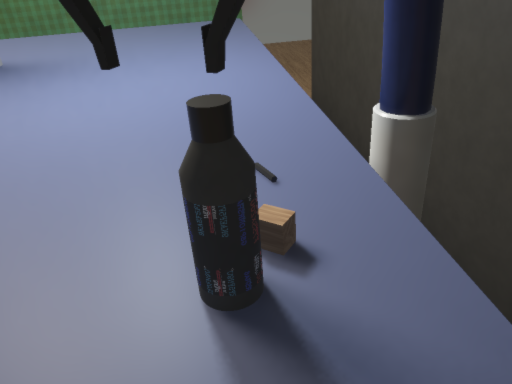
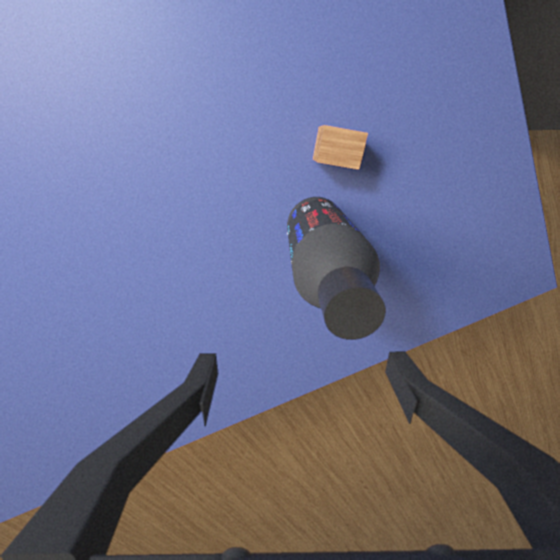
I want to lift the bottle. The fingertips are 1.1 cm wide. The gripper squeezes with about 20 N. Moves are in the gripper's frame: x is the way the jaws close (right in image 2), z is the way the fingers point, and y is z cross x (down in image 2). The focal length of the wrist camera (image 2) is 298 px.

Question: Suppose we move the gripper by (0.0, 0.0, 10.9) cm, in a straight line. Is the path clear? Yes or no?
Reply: No

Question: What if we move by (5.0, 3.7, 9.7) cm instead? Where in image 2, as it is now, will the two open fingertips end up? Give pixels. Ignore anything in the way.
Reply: (312, 313) and (402, 312)

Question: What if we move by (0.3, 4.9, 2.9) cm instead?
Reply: (240, 396) and (361, 395)

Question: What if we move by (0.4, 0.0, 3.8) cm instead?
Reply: (239, 313) and (370, 312)

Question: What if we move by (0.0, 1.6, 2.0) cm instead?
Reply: (228, 360) and (368, 359)

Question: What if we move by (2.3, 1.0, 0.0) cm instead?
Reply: (274, 381) and (437, 379)

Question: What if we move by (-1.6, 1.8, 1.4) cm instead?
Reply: (193, 373) and (338, 371)

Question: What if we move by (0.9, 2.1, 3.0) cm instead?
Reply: (248, 354) and (378, 353)

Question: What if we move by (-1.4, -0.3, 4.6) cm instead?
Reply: (205, 300) and (332, 299)
